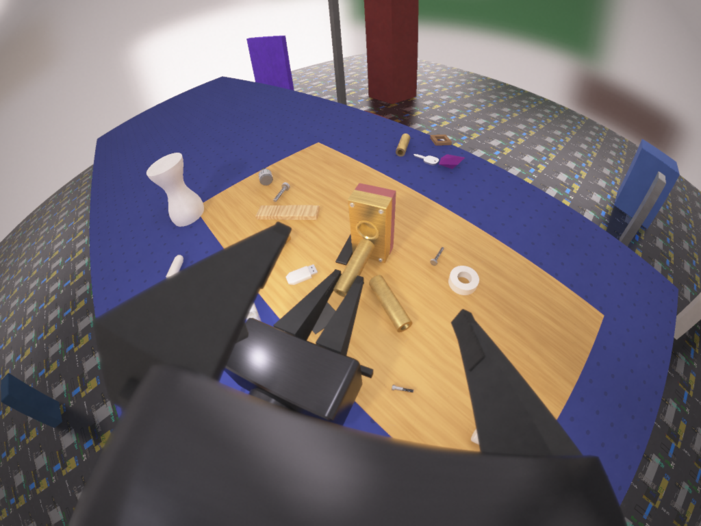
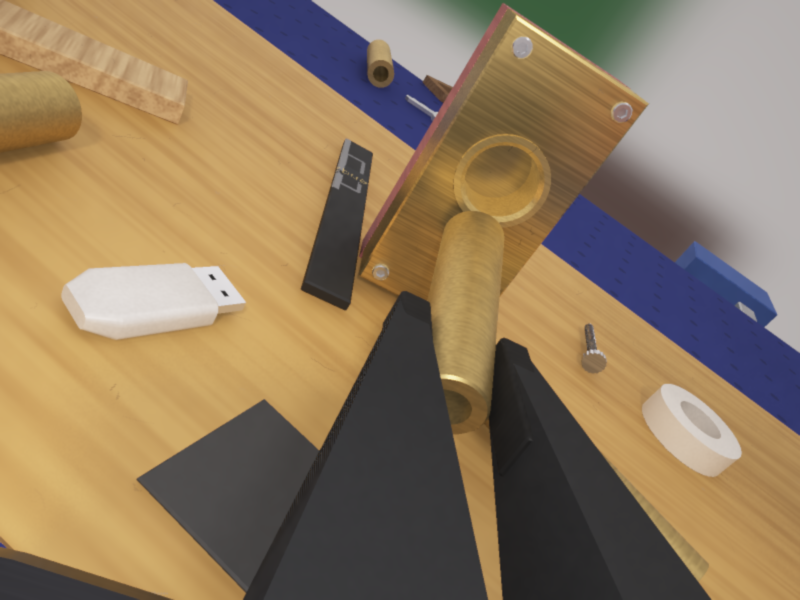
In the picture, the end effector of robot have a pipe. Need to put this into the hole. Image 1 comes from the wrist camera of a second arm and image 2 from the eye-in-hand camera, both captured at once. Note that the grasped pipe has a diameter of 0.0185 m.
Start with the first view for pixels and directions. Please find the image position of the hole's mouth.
[367, 231]
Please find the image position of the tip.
[367, 244]
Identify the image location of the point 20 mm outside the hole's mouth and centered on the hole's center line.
[360, 242]
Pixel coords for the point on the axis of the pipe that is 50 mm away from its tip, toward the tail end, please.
[348, 278]
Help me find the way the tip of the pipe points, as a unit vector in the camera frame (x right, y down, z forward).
[0.44, -0.80, 0.42]
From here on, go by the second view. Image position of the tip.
[473, 237]
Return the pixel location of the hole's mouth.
[502, 183]
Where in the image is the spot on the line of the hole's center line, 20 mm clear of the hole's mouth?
[509, 210]
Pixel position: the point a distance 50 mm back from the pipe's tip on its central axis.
[455, 348]
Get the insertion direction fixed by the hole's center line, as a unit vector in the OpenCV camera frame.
[0.04, -0.52, 0.85]
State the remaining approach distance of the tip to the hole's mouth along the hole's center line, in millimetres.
3.4 mm
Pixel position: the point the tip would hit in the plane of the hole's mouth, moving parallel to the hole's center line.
[472, 233]
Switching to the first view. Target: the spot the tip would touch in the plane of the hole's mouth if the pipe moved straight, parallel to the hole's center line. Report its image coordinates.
[368, 242]
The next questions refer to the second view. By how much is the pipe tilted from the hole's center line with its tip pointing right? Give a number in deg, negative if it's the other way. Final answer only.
+9.3
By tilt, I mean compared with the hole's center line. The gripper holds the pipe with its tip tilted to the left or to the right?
The tip is tilted to the right.
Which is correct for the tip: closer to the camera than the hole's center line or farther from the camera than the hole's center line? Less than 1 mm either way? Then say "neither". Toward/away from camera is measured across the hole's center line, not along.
farther
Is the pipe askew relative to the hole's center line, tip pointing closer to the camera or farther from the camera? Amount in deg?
closer, 4.4°
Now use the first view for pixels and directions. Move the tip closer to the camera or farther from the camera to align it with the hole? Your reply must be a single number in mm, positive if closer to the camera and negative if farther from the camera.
+16.0
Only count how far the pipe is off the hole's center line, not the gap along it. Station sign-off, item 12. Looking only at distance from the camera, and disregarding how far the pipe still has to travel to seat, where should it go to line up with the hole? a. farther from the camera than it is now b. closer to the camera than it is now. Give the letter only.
b
